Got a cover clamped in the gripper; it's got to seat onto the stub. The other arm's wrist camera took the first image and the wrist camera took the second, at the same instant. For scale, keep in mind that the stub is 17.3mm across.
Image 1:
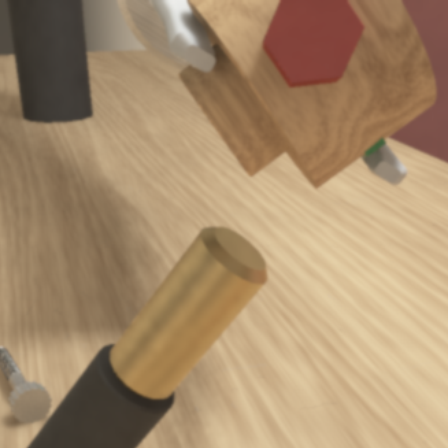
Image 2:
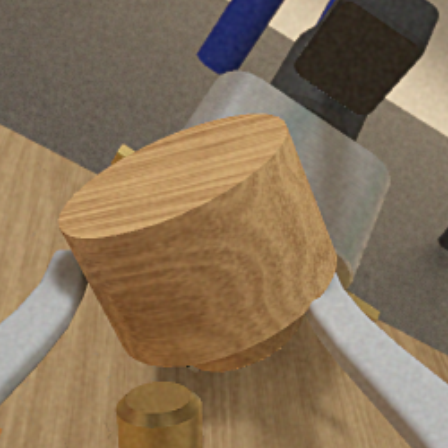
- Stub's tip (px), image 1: (240, 248)
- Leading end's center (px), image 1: (214, 127)
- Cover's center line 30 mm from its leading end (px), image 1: (345, 25)
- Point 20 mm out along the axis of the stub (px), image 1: (301, 171)
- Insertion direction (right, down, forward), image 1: [-0.57, 0.68, 0.46]
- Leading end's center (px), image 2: (244, 331)
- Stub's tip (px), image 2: (158, 396)
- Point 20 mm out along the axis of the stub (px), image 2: (153, 304)
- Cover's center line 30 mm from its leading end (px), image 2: (181, 194)
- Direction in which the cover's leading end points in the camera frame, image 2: [0.38, 0.84, 0.39]
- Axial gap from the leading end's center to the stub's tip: 16 mm
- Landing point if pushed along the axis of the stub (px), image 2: (246, 409)
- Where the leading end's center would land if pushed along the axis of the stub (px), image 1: (168, 193)
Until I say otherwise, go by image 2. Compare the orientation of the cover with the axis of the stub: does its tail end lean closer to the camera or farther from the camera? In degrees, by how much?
Closer, 7°
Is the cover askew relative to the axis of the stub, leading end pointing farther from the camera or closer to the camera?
Farther
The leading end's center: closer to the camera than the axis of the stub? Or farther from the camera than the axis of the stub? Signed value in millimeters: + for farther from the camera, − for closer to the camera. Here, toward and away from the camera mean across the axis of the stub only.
-7
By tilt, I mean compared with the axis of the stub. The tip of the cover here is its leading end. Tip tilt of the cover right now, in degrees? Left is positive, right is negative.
-21°
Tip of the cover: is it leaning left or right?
Right.
